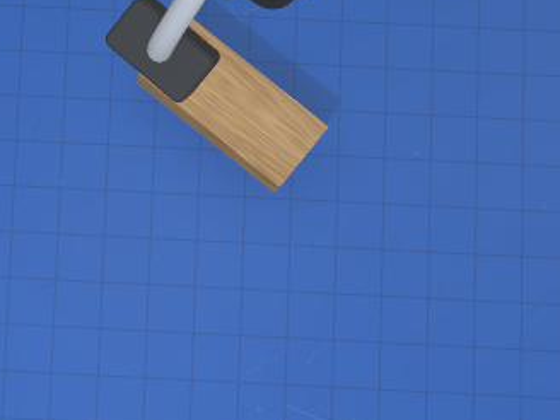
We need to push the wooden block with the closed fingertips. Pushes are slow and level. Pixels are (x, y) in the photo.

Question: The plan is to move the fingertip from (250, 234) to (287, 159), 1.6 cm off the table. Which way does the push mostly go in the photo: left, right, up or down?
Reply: up

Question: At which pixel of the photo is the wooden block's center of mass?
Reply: (231, 104)

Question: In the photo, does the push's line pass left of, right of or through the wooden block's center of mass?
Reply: Right of it

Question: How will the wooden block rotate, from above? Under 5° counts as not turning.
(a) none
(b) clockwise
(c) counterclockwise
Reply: c
